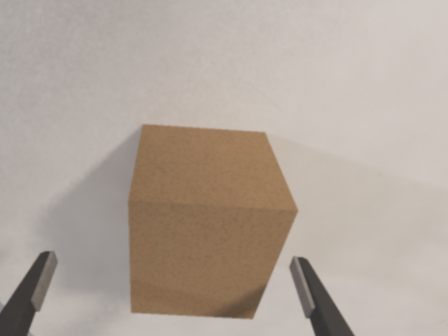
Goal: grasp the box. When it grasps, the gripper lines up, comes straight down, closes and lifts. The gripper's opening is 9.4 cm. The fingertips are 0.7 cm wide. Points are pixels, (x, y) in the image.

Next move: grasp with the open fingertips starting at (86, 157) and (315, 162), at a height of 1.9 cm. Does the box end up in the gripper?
Yes.
